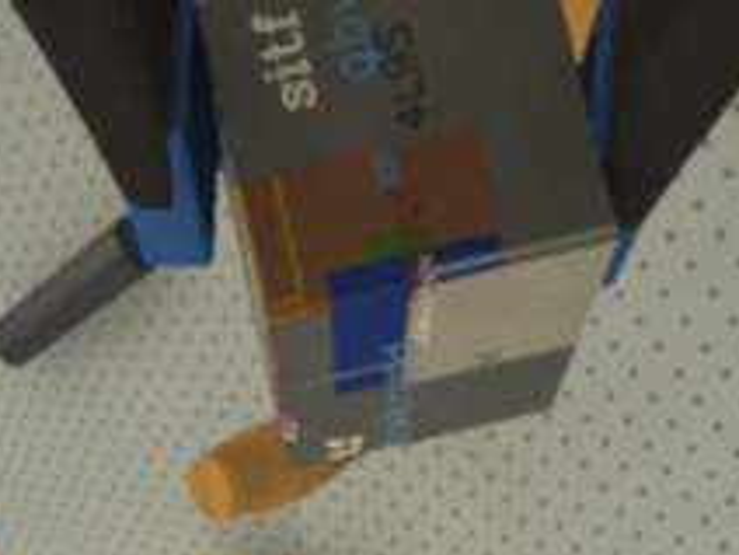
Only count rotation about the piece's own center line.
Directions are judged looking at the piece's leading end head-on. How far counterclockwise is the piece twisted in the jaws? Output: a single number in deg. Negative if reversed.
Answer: -16
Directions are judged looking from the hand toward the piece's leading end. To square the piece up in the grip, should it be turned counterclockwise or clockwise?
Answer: clockwise
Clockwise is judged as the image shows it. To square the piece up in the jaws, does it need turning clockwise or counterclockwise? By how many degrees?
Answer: clockwise, 16°
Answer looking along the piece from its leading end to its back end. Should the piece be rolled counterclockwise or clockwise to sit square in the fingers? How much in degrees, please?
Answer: counterclockwise, 16°
